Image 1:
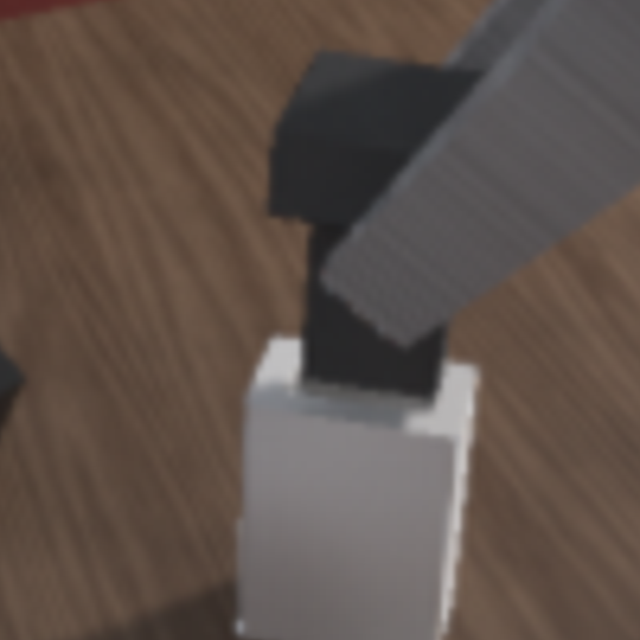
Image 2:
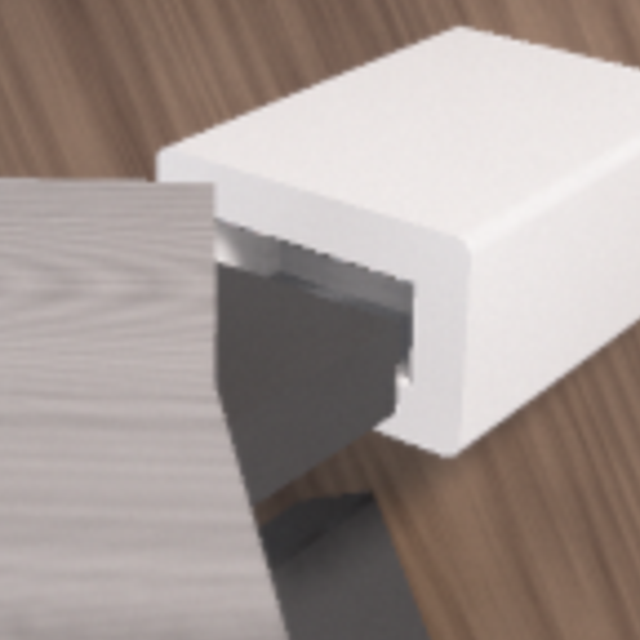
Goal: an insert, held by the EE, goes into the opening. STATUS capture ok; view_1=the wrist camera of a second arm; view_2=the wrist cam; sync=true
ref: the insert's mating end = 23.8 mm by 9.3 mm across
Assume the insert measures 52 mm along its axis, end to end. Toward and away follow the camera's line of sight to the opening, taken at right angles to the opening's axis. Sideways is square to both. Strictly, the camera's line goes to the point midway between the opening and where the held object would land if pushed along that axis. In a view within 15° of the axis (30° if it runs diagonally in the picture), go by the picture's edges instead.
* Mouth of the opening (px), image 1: (363, 385)
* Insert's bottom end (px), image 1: (372, 376)
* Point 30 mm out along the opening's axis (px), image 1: (374, 235)
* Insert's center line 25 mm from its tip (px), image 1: (383, 248)
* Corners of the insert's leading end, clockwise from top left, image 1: (310, 351), (444, 373), (436, 401), (298, 378)
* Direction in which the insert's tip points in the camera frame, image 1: [-0.08, 0.93, 0.36]
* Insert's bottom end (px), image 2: (294, 332)
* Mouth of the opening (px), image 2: (303, 298)
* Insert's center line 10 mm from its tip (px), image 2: (228, 369)
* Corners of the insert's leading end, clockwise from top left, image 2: (198, 254), (401, 323), (396, 413), (198, 340)
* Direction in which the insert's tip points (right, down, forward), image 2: [0.59, -0.29, 0.76]
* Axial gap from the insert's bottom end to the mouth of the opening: 3.5 mm
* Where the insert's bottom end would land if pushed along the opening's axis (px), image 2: (317, 319)
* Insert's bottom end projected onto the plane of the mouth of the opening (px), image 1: (370, 392)

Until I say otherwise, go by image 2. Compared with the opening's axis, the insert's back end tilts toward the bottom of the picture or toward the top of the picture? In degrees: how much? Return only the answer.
1 degree up

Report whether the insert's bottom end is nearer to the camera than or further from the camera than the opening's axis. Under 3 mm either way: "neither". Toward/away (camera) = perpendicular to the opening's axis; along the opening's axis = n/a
neither
